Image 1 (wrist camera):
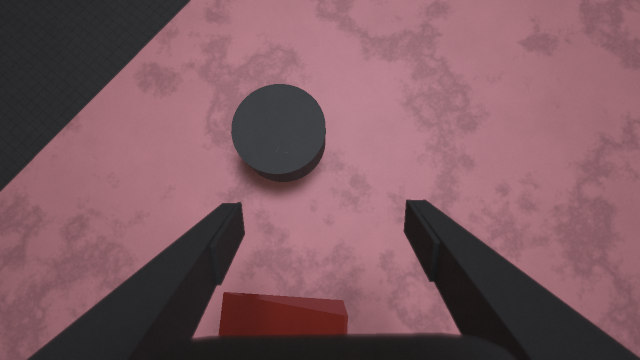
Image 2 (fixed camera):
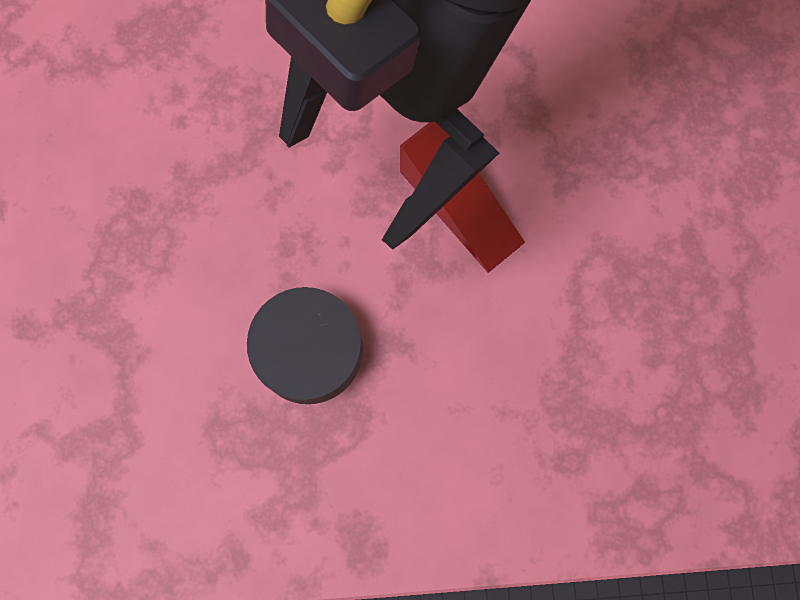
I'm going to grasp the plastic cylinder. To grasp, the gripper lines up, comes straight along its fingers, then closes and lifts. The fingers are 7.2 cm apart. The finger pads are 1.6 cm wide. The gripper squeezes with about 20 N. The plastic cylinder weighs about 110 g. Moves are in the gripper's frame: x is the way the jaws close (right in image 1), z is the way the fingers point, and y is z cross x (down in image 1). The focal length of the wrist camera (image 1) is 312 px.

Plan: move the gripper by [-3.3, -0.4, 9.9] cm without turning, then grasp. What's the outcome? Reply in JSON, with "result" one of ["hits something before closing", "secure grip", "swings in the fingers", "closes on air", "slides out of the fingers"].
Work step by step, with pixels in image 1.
Open fingertips: [230, 154] and [326, 152]
Their height above the table: 2.4 cm
Way in: clear.
The fingers overlap it by 1.3 cm from their tips.
Width at the pads: 6.4 cm
Once gripped, the pads press on it about 20° from head-on.
Weight: about 110 g
Center of mass: [281, 134]
The pads can hold that.
Answer: {"result": "secure grip"}

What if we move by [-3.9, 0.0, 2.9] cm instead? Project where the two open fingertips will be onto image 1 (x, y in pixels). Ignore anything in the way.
[183, 195] and [317, 193]

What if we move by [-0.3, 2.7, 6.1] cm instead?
[264, 214] and [373, 213]

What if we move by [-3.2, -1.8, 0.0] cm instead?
[164, 181] and [331, 178]

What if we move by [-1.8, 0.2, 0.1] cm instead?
[206, 222] and [364, 219]
